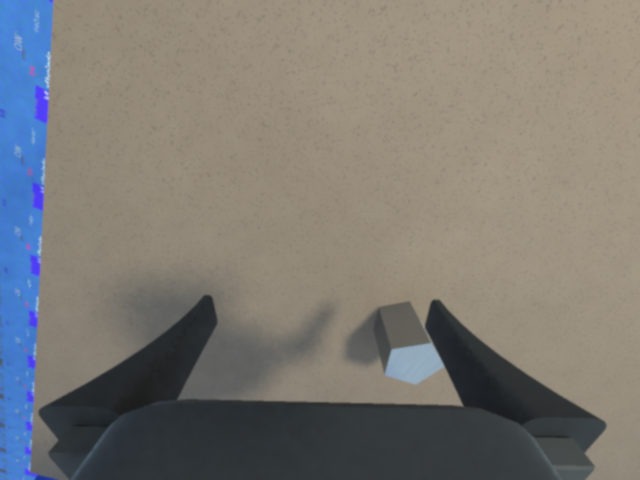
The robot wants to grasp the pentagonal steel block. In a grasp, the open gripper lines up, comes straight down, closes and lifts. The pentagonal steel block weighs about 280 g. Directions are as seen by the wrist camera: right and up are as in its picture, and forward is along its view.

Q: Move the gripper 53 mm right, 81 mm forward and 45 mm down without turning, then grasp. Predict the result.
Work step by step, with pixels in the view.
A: Open fingertips: (330, 338) and (449, 340)
Their height above the table: 8 mm
Way in: clear.
The fingers overlap it by 30 mm from their tips.
Width at the pads: 32 mm
Once gripped, the pads press on it about 20° from head-on.
Weight: about 280 g
Center of mass: (404, 339), 12 mm horizontally from the middle of where it's gripped
The pads can hold that.
Answer: It's held firmly, and lifts cleanly.
